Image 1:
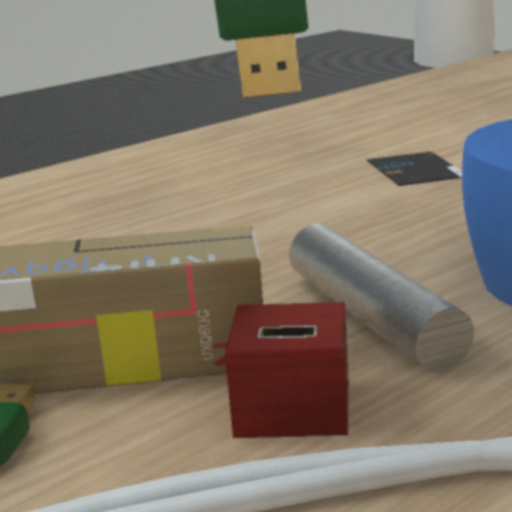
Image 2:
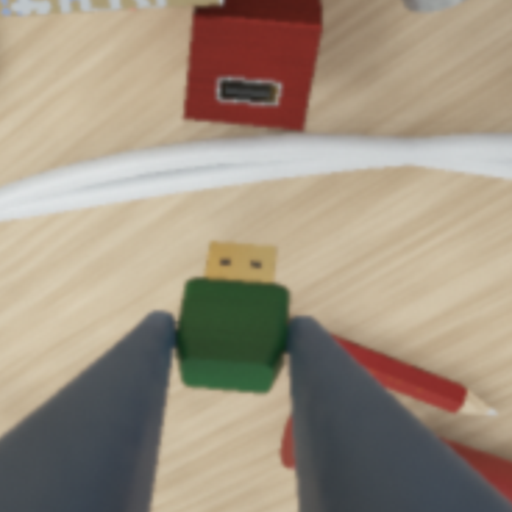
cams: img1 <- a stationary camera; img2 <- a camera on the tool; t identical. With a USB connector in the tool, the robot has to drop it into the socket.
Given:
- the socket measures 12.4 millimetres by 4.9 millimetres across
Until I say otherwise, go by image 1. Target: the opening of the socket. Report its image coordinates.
(287, 332)
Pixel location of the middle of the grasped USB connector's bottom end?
(272, 92)
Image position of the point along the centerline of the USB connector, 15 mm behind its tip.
(262, 18)
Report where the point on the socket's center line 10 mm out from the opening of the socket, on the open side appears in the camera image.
(284, 292)
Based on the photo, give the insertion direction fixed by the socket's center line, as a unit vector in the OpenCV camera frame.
[0.03, 0.90, 0.43]
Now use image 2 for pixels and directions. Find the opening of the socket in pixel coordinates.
(248, 91)
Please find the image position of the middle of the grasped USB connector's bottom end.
(243, 252)
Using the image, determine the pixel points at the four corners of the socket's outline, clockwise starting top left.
(220, 78), (279, 84), (276, 104), (218, 98)
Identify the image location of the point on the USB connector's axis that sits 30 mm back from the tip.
(226, 372)
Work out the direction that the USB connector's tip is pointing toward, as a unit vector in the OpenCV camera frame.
[0.15, -0.68, 0.71]
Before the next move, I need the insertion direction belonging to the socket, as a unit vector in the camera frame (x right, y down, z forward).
[0.09, -0.69, 0.72]
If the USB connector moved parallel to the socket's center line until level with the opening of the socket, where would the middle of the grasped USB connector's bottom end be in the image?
(248, 87)
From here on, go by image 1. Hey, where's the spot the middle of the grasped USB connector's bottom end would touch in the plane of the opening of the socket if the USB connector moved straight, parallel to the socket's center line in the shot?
(287, 330)
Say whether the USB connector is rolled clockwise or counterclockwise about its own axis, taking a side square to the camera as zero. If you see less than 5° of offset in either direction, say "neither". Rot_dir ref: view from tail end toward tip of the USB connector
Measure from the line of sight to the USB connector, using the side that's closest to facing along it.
neither
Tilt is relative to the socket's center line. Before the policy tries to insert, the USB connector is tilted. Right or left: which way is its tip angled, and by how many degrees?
Right, 4 degrees
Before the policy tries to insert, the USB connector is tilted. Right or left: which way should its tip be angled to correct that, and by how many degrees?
Left, 4 degrees
